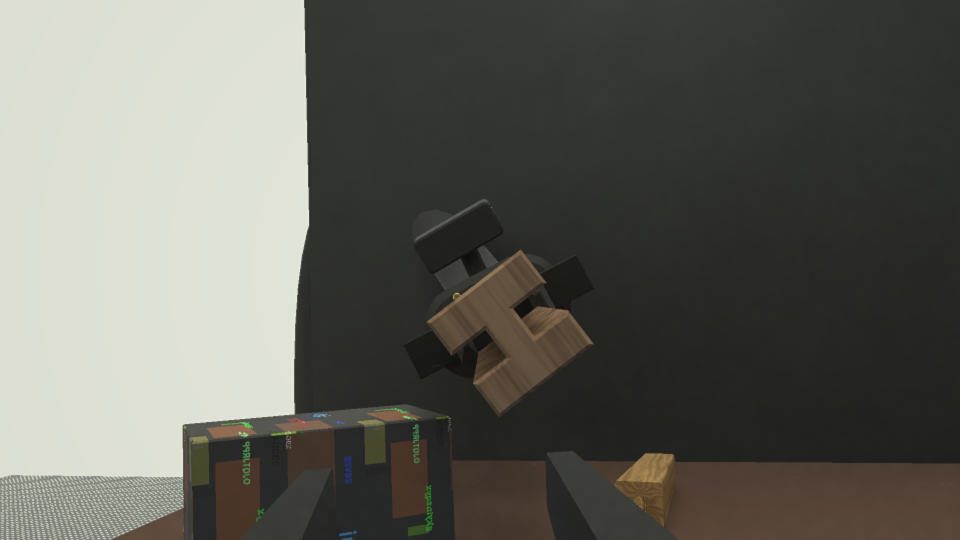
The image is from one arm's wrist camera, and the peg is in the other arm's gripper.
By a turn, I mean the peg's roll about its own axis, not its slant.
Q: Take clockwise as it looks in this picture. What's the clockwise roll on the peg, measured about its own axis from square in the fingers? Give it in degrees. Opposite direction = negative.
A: -10

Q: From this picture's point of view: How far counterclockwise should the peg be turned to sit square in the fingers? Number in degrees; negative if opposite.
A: -10
